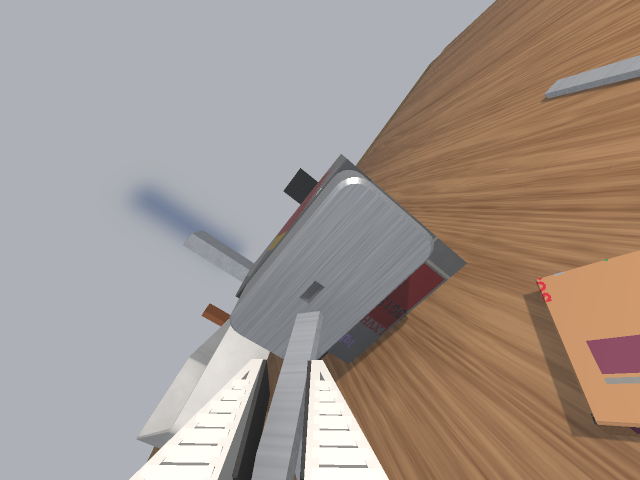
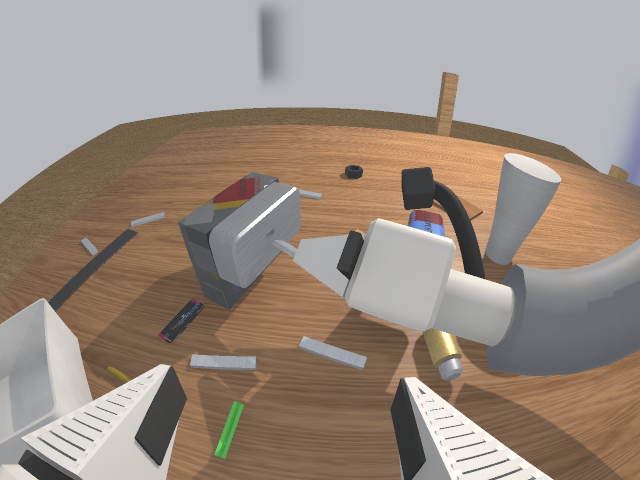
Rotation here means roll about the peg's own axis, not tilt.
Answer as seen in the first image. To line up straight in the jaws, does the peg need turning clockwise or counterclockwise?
clockwise

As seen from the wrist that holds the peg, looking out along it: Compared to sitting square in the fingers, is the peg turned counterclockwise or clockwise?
counterclockwise
